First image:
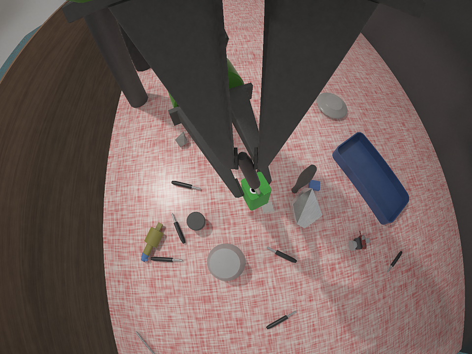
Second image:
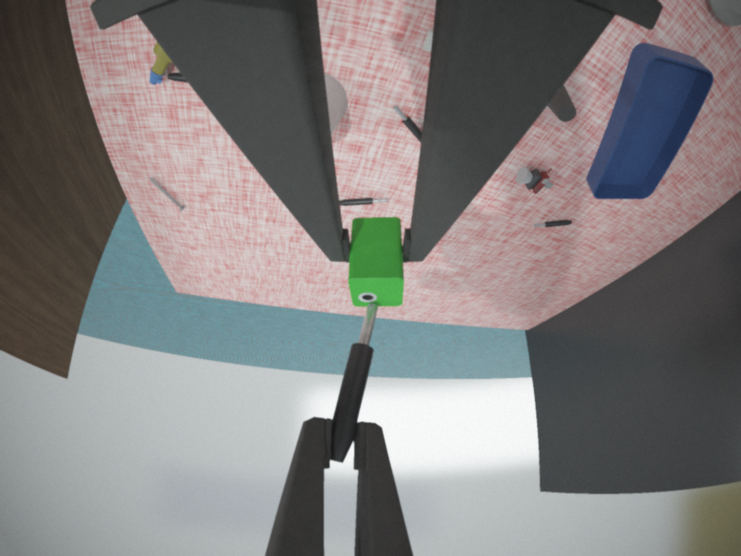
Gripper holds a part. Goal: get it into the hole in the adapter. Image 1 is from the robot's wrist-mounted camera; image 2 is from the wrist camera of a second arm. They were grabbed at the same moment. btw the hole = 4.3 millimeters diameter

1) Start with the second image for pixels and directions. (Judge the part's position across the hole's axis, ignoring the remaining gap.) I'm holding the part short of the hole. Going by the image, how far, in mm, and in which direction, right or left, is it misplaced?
2.1 mm, right
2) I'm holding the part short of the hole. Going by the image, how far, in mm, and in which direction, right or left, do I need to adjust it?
2.1 mm, left
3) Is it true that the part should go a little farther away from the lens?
No
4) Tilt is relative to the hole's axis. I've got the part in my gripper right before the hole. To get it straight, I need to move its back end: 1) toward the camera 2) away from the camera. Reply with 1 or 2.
2
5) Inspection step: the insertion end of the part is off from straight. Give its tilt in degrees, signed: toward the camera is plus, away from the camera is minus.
-3°
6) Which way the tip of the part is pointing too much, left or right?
It points too much to the right.
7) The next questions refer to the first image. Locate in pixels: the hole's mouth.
[253, 189]
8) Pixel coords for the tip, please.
[258, 192]
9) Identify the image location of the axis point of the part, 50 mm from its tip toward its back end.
[245, 162]
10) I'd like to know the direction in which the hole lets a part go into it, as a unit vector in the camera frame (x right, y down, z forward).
[0.03, 0.44, 0.90]
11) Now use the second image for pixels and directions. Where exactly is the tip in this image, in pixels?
[373, 305]
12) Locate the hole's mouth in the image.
[367, 297]
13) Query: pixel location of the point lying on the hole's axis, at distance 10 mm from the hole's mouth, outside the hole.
[367, 322]
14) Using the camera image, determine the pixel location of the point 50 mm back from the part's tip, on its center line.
[340, 438]
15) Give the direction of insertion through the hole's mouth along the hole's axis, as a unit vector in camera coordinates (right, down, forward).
[0.01, -0.84, 0.55]
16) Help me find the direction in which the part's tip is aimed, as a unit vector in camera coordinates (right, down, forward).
[0.20, -0.78, 0.59]
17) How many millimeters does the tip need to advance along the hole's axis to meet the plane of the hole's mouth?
1.2 mm
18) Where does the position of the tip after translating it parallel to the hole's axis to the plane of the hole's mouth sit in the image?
[373, 302]
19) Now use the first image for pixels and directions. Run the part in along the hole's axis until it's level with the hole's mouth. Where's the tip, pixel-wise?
[258, 193]
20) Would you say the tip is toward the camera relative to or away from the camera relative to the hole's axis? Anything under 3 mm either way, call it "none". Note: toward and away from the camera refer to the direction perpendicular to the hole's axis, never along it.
none
